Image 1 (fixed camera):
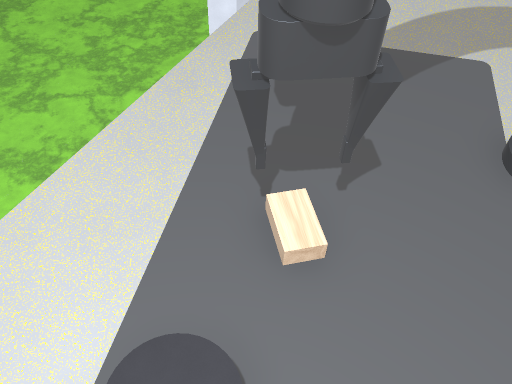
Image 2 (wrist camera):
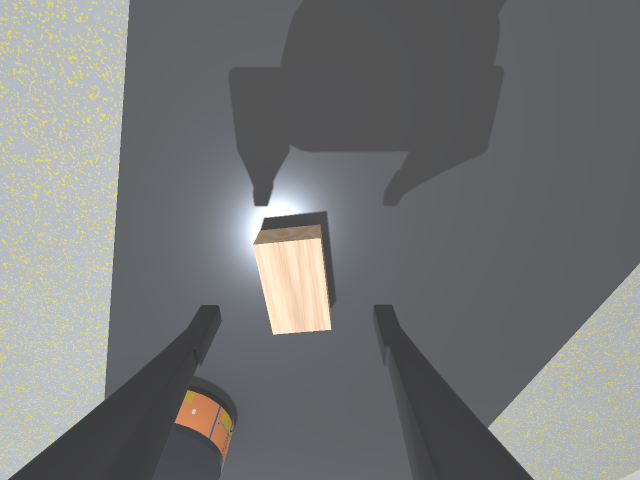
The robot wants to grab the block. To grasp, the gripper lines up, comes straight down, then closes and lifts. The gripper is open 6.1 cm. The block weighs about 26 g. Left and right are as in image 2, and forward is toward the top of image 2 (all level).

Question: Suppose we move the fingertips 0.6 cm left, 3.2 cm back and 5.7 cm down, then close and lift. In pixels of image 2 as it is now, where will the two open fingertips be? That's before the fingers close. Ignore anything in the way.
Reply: [246, 295] and [344, 295]

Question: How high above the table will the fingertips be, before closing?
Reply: 0.9 cm

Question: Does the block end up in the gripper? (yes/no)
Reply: yes

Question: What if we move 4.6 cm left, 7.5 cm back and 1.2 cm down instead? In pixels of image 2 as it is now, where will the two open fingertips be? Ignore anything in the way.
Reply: [162, 409] and [273, 409]

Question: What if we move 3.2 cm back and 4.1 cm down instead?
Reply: [251, 312] and [357, 311]

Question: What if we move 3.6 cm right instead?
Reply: [309, 313] and [461, 312]

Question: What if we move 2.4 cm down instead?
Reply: [236, 281] and [364, 280]
